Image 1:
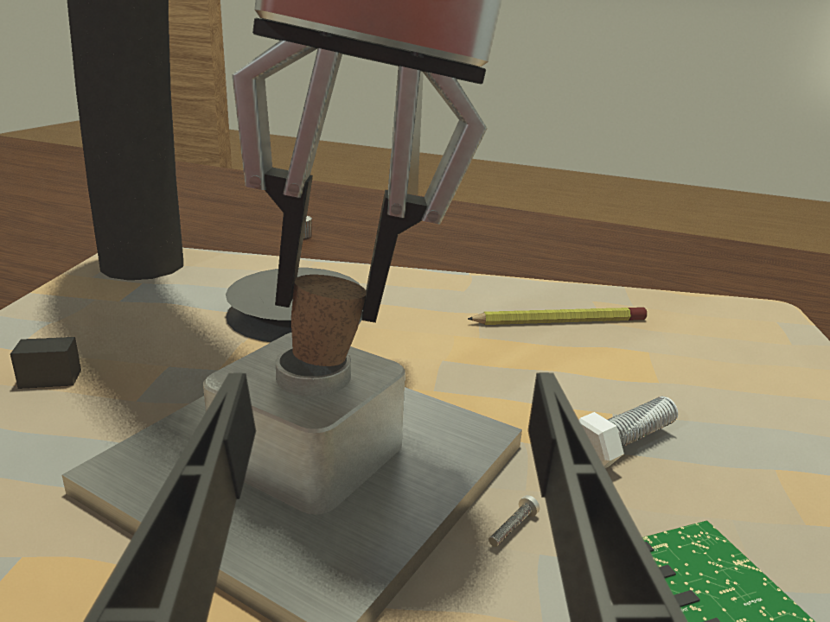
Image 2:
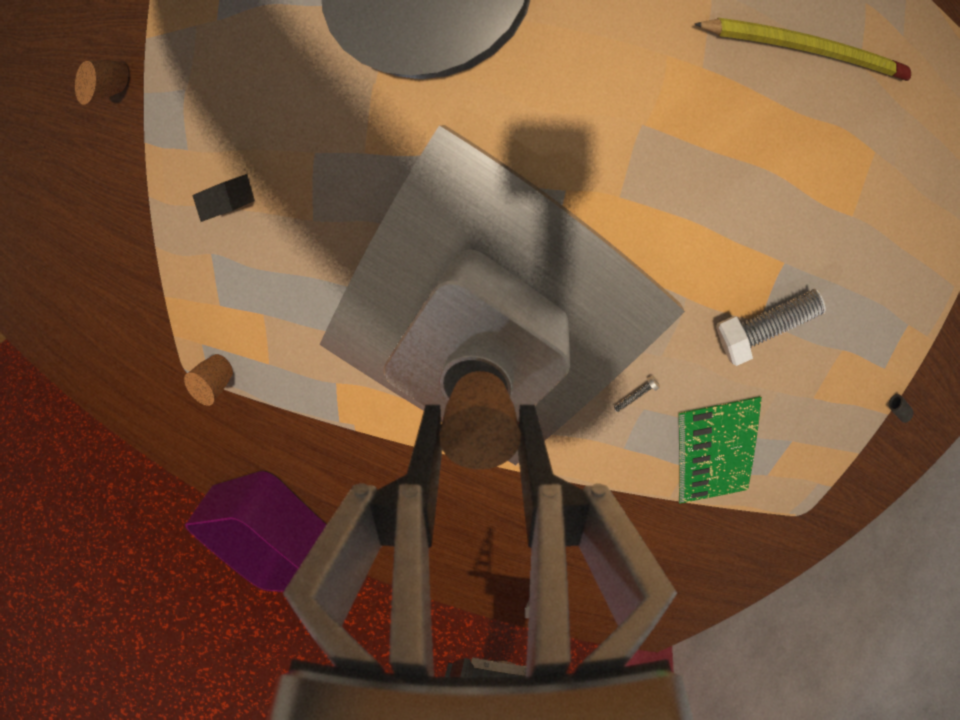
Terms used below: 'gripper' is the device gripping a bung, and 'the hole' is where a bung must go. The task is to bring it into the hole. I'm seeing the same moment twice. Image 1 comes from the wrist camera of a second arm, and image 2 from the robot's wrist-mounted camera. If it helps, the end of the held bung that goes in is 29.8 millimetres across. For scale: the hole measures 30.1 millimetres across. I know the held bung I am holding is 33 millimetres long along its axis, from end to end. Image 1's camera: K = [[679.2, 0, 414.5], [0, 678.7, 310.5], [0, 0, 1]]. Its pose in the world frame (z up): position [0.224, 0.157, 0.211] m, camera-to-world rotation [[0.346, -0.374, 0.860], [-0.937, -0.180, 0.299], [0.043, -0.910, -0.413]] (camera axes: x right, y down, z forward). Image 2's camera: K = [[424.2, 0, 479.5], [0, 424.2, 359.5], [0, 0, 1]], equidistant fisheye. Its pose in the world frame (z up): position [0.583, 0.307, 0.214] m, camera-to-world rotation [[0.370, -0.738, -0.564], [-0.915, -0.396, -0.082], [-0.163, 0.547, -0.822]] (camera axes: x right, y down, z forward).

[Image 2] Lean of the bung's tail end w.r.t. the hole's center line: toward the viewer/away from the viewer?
toward
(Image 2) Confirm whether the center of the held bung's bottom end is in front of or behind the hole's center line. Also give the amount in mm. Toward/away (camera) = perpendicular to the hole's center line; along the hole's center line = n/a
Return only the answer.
behind, 0.4 mm
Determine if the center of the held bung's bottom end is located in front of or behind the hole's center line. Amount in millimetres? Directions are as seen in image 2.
behind, 0.4 mm
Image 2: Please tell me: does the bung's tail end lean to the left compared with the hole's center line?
no
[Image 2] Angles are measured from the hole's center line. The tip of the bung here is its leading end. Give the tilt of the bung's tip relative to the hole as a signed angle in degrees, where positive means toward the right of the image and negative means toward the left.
-8.0°
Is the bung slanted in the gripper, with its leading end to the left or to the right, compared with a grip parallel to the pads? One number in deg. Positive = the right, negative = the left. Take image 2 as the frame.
0.0
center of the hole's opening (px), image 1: [313, 359]
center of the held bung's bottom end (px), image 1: [319, 354]
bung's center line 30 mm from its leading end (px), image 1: [329, 292]
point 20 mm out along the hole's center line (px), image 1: [312, 319]
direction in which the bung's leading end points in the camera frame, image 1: [-0.20, 0.93, 0.32]
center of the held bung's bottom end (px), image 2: [480, 394]
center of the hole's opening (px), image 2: [475, 387]
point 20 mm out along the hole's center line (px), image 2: [467, 415]
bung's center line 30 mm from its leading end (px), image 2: [480, 435]
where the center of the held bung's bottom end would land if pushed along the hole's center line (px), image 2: [481, 389]
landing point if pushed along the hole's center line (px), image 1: [319, 360]
